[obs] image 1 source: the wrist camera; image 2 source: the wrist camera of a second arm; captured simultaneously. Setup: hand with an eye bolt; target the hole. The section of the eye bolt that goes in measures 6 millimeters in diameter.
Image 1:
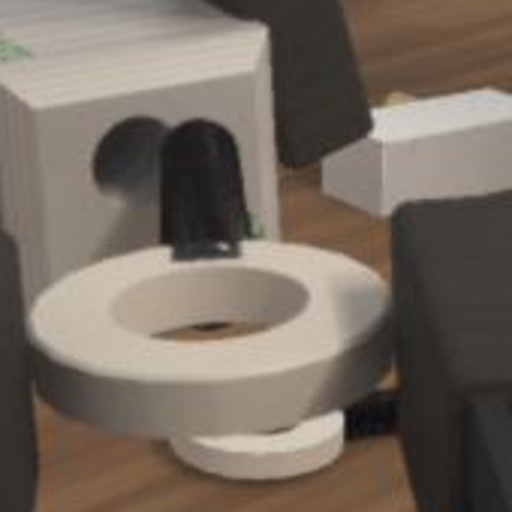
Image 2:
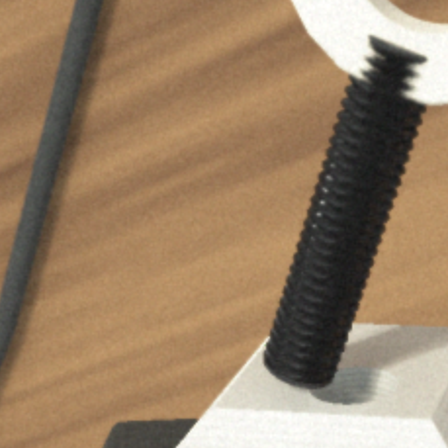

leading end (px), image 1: [199, 154]
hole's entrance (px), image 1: [137, 162]
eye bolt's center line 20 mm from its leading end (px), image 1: [205, 247]
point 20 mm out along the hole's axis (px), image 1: [249, 242]
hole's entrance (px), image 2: [353, 385]
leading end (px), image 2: [297, 369]
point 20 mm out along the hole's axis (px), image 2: [333, 131]
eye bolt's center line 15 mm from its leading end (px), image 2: [353, 198]
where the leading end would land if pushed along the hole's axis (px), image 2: [299, 382]
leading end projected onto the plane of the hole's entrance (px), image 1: [193, 150]
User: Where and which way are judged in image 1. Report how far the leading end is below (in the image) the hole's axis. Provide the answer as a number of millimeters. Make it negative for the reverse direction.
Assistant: -0.3
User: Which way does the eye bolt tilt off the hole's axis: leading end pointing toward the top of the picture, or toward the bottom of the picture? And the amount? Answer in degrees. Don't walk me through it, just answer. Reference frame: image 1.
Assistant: 1° up
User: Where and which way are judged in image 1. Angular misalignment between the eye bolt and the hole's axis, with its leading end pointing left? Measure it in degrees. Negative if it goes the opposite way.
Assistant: -22
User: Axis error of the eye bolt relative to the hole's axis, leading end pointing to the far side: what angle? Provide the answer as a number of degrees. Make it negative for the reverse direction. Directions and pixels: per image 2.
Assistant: 7
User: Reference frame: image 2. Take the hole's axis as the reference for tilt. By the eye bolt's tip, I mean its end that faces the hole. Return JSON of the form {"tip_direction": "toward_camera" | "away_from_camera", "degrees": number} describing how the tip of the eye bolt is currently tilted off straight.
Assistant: {"tip_direction": "away_from_camera", "degrees": 7}
